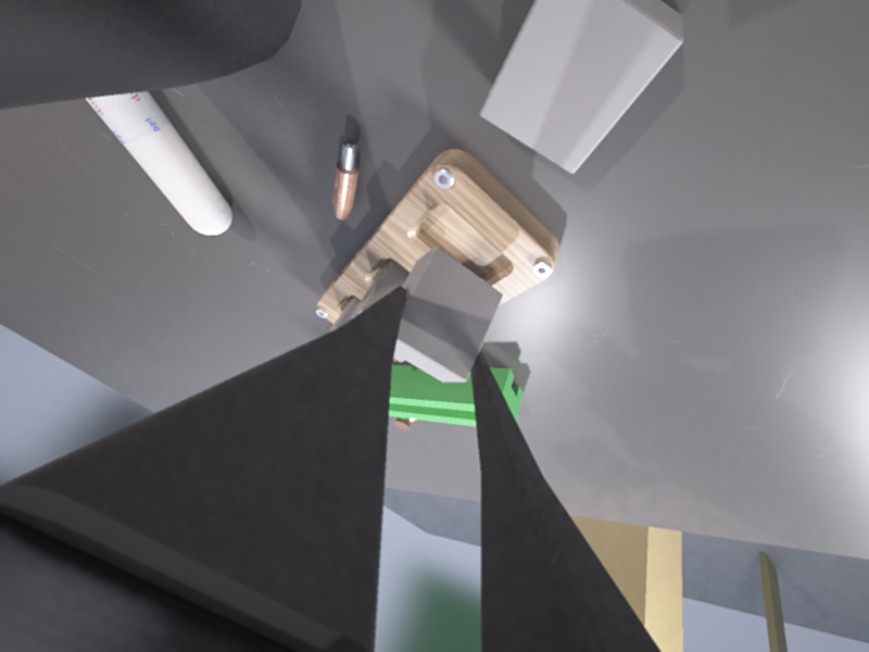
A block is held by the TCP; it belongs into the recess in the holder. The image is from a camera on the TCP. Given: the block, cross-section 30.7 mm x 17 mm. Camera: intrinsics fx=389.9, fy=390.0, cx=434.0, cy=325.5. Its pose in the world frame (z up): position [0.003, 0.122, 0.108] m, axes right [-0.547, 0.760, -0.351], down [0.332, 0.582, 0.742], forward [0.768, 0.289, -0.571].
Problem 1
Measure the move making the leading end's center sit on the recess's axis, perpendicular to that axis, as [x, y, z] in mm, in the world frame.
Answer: [2.5, -3.5, 0.0]
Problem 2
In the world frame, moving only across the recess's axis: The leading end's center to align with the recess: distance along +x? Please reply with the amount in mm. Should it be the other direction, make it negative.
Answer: 2.5
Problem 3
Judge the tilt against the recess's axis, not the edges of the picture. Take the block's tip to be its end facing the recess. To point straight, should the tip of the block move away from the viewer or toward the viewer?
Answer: away
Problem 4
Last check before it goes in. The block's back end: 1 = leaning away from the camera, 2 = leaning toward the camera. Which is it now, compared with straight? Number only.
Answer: 1
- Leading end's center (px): (459, 276)
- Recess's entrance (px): (459, 251)
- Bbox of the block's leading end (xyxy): [418, 246, 503, 302]
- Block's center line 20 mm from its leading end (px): (437, 323)
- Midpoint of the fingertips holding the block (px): (438, 322)
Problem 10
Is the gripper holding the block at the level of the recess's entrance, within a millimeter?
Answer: No
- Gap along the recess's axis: 13.0 mm
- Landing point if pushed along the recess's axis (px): (470, 254)
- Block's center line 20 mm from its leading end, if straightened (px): (441, 316)
